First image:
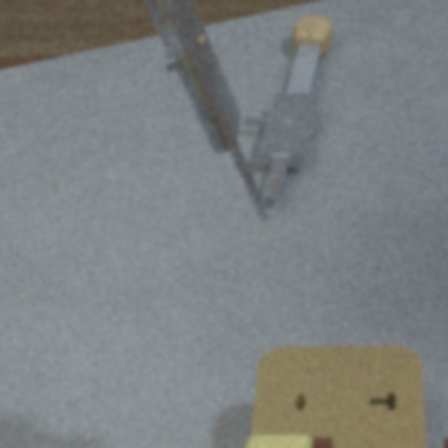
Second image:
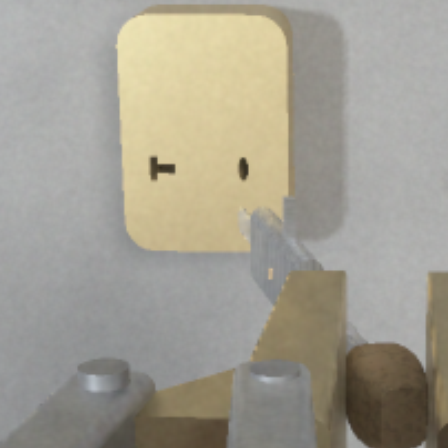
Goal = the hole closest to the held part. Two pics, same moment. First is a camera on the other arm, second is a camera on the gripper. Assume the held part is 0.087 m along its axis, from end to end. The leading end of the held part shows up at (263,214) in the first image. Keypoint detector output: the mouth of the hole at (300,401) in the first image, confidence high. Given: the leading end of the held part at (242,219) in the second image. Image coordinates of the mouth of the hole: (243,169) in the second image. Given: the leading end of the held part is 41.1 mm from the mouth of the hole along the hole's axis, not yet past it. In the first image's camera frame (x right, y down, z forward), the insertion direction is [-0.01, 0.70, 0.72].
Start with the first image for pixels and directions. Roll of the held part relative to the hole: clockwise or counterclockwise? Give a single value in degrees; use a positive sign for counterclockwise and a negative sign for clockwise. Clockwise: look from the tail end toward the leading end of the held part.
0
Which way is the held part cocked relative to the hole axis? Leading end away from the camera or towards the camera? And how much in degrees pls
2° towards
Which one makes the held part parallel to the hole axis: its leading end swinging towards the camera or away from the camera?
Away
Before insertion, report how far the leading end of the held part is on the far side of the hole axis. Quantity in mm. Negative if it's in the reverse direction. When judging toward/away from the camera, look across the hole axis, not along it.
-0.3
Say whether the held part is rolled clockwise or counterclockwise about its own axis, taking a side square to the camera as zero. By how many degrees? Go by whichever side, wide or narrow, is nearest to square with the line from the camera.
Hard to tell from this view: somewhere between 34° clockwise and 3° clockwise. I'd look again from closer, or from another side.
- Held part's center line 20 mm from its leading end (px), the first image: (215,105)
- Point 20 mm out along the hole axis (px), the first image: (294,316)
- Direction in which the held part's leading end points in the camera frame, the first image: [0.29, 0.67, 0.68]
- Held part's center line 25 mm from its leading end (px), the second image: (277,262)
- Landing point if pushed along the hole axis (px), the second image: (263,165)
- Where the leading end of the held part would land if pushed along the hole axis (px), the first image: (279,404)
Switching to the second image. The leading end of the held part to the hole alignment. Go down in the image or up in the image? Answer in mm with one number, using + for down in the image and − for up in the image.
0.6
